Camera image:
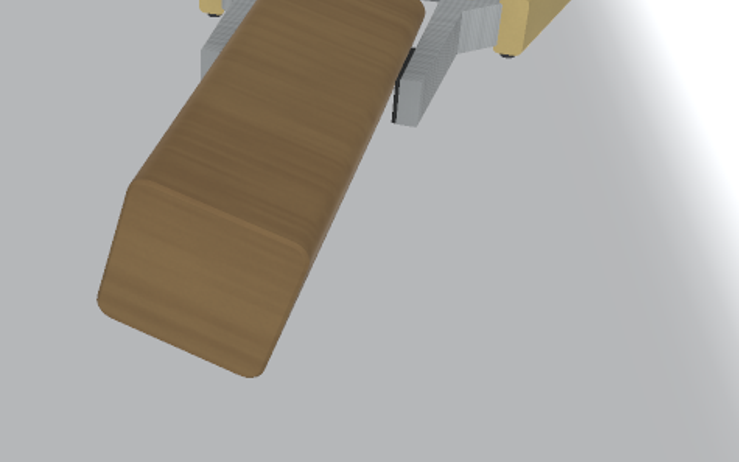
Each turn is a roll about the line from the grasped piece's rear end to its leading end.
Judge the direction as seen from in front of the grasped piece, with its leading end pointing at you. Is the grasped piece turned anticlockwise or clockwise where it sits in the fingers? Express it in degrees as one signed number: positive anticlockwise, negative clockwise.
-16
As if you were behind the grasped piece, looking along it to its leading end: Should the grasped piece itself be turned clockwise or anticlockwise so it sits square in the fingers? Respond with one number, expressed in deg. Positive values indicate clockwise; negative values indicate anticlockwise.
16
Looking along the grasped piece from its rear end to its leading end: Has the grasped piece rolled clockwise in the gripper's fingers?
no
